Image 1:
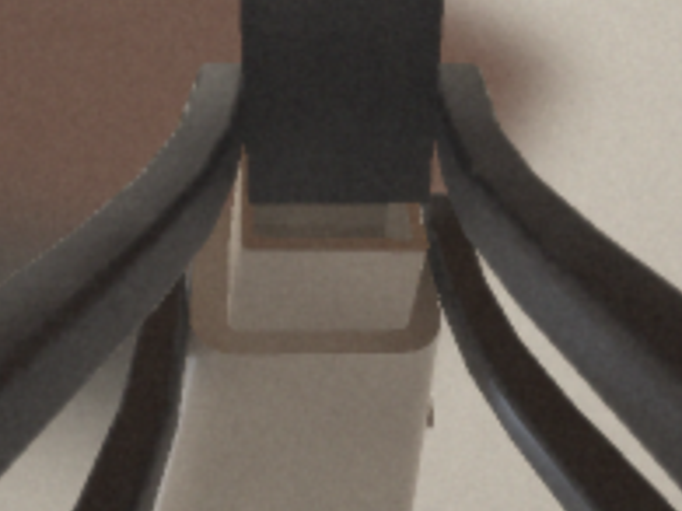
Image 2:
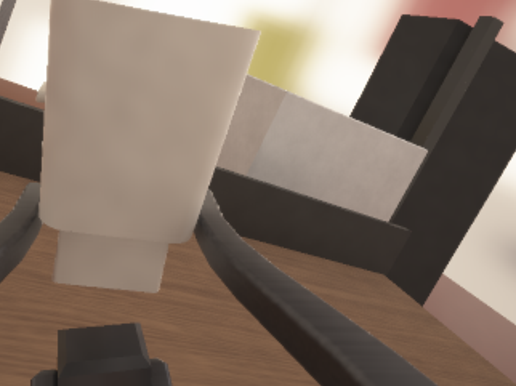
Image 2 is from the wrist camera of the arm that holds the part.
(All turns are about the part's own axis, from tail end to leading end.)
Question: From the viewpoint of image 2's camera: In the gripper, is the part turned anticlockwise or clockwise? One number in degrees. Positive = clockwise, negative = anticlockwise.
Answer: -4
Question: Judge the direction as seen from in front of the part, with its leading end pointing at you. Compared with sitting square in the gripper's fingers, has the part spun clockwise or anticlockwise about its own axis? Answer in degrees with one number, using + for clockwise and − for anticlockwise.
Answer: 4
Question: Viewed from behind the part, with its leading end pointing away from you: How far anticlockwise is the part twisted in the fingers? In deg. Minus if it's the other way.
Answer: 4
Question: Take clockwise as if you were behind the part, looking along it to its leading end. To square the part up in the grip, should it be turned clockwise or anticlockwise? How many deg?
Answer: 4° clockwise
